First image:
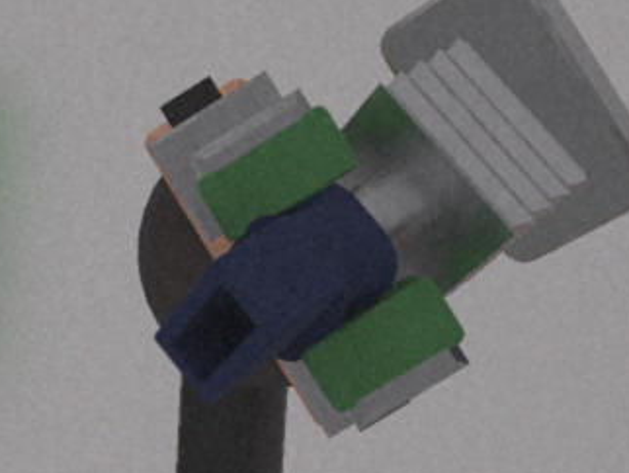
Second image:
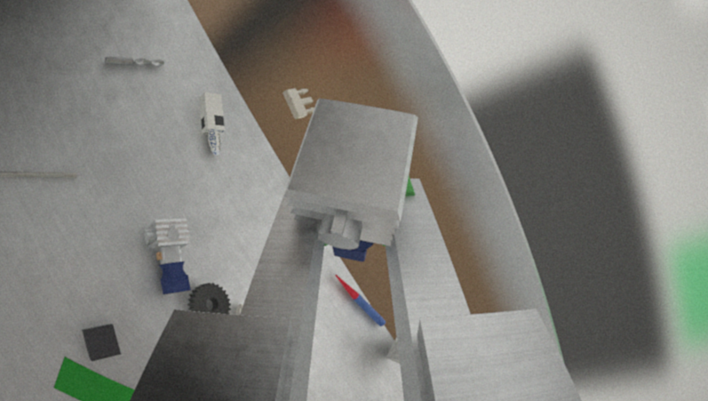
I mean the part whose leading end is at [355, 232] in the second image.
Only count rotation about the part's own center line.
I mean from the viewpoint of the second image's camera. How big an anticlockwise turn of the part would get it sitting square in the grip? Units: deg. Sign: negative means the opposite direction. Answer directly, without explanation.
13

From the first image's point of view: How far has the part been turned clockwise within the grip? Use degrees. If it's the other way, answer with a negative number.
-13
